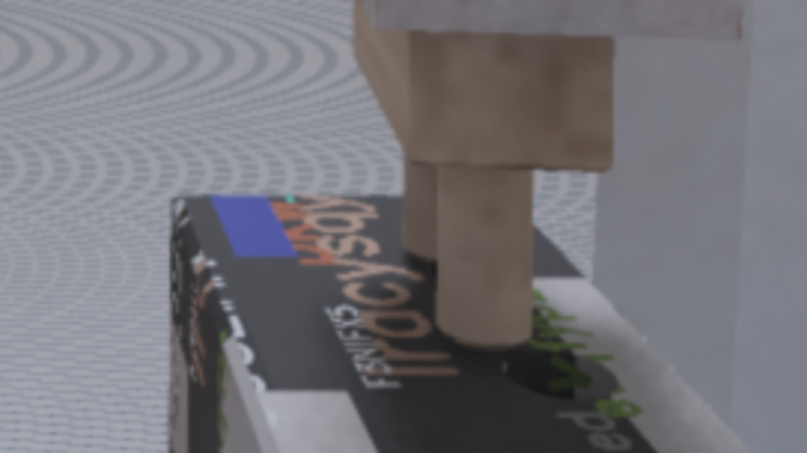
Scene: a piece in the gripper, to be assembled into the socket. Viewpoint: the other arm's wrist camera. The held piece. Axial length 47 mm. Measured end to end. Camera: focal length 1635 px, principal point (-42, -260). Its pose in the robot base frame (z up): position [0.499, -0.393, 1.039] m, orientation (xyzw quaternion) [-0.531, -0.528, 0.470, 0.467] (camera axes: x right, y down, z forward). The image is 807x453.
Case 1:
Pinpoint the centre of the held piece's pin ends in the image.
(462, 292)
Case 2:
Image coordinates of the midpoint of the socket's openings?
(518, 320)
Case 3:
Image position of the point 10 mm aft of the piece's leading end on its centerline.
(463, 161)
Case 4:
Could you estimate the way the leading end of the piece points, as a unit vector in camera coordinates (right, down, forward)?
[-0.01, 1.00, 0.02]
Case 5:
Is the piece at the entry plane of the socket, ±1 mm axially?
Yes
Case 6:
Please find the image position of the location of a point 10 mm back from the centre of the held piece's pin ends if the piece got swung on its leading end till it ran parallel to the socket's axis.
(465, 163)
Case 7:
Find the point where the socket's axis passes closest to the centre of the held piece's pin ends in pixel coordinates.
(518, 310)
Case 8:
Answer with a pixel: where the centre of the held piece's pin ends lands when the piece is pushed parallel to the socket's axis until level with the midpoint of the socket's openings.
(461, 301)
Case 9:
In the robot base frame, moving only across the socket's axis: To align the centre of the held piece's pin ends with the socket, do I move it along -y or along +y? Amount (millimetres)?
3.1 mm +y
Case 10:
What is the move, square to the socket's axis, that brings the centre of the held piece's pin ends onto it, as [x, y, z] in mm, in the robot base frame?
[3.4, 3.1, 0.1]
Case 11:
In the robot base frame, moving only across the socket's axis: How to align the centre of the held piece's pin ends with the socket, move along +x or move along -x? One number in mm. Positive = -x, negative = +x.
-3.4
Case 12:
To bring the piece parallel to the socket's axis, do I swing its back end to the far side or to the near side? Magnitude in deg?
3 deg to the near side
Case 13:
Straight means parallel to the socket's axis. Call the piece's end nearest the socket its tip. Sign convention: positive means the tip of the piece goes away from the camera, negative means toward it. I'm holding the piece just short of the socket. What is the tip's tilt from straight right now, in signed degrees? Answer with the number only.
-3
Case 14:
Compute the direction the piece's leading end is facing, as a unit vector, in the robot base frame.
[0.10, -0.01, -0.99]
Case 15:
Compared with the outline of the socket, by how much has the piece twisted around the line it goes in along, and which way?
Clockwise, 7°.
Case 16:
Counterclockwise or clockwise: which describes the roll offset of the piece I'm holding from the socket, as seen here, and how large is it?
Clockwise, 7°.
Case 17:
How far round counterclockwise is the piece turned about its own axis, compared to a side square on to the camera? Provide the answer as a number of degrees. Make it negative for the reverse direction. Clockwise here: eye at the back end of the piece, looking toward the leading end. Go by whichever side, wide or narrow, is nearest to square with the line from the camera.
+10
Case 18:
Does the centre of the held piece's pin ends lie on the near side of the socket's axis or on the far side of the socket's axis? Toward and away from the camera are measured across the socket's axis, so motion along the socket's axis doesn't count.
Far side
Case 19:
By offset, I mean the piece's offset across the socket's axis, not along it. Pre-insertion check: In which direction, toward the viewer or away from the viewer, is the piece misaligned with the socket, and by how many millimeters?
Away from the viewer, 2.2 mm
